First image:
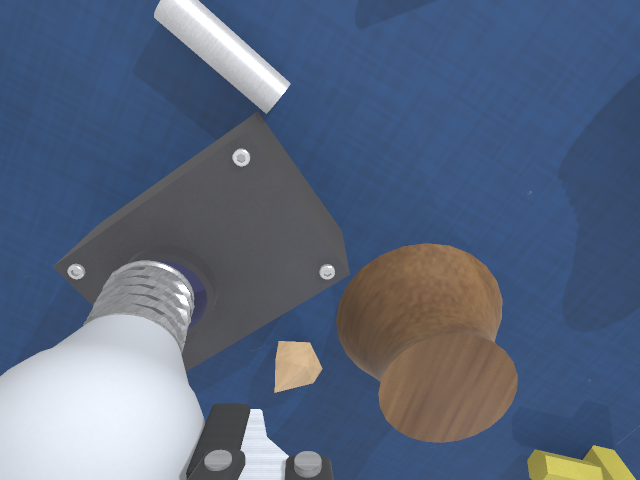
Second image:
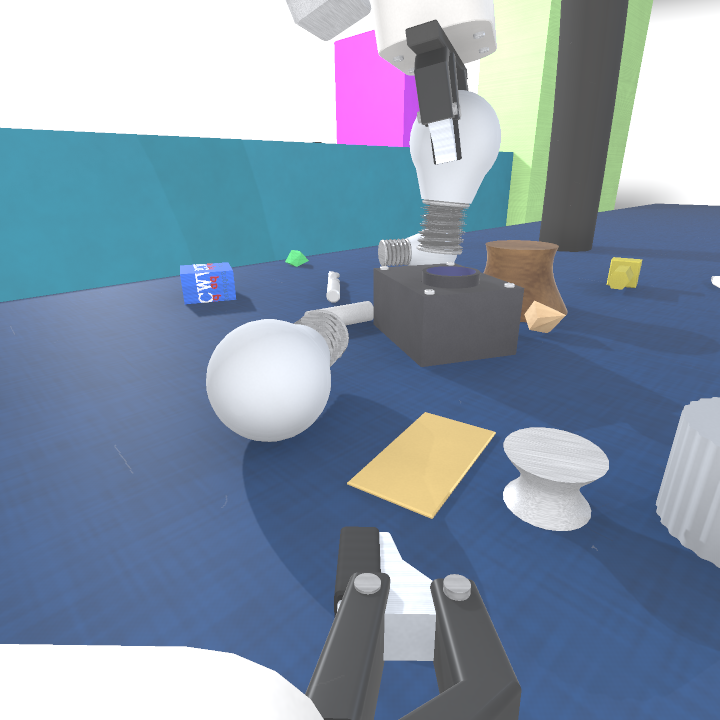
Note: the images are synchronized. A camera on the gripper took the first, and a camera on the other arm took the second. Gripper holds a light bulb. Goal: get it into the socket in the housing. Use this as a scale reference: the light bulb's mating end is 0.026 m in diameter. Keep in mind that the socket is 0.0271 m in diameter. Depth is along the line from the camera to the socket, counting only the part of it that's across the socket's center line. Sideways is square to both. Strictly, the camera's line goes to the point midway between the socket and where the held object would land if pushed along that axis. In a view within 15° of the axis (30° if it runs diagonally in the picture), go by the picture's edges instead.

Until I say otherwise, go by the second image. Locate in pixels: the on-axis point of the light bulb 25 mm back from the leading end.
(445, 203)
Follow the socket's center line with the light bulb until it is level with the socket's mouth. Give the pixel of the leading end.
(437, 270)
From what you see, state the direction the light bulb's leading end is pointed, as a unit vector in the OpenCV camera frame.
[-0.09, 0.93, 0.34]
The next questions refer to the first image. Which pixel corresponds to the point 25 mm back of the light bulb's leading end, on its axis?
(128, 353)
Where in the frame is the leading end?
(151, 295)
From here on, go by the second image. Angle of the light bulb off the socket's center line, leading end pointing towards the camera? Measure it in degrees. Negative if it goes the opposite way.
3
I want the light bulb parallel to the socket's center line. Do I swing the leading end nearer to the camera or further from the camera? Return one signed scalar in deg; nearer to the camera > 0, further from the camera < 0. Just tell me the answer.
-3
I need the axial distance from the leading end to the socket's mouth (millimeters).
10 mm
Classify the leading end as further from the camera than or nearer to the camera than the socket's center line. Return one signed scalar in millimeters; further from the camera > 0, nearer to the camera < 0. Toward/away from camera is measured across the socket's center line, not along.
1
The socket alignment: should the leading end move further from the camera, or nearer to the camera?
Nearer
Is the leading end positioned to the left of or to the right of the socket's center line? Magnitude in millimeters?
Left, 7 mm
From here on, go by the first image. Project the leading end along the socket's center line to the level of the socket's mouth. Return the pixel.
(161, 278)
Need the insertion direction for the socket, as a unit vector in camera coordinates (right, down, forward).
[-0.03, -0.41, 0.91]
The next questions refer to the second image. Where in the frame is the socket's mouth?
(451, 270)
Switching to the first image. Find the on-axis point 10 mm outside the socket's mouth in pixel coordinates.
(155, 315)
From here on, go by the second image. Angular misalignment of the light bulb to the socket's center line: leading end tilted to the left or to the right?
Left
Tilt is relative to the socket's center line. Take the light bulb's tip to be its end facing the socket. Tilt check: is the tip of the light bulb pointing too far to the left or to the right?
left
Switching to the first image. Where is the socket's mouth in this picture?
(165, 298)
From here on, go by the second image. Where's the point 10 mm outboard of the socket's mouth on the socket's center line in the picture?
(452, 252)
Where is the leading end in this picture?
(438, 251)
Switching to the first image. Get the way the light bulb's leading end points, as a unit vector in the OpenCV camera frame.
[-0.09, -0.48, 0.87]
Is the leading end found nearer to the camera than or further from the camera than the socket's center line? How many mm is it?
Nearer, 6 mm
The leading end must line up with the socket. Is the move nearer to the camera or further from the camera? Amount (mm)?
Further, 6 mm
